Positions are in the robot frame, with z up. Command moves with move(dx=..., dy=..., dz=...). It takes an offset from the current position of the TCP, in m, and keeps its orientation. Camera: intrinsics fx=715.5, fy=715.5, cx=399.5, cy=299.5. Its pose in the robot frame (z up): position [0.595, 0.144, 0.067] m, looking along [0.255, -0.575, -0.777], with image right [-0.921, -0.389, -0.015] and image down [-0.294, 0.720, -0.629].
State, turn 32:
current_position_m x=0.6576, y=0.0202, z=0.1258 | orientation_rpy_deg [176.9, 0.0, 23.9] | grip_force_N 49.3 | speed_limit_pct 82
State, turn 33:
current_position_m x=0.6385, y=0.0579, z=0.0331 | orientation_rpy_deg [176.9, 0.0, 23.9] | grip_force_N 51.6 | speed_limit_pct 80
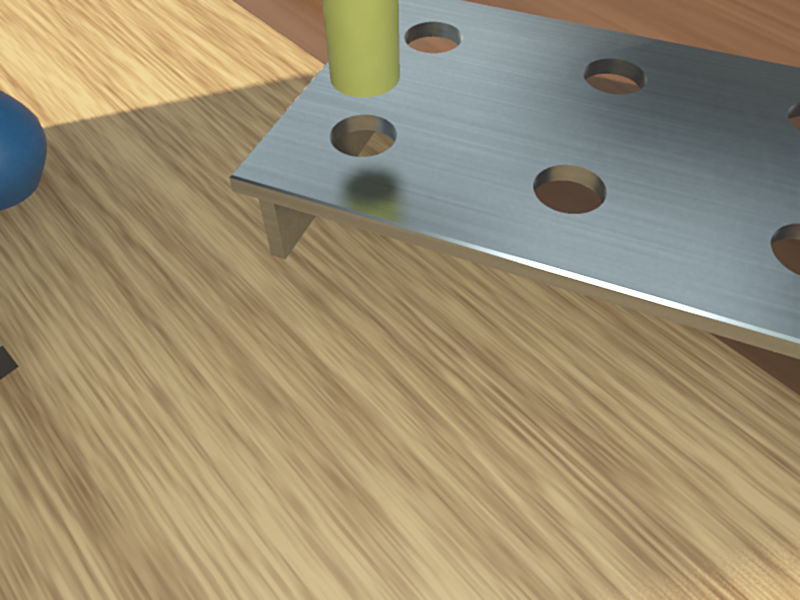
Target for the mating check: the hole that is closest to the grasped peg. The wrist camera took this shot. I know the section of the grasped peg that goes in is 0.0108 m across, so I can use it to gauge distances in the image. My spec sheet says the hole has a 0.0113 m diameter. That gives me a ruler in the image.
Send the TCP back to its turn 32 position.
move(dx=0.0191, dy=-0.0377, dz=0.0927)
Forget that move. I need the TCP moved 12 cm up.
move(dx=0.0000, dy=0.0000, dz=0.1200)
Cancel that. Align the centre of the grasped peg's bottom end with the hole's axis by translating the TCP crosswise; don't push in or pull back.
move(dx=0.0008, dy=0.0003, dz=0.0000)
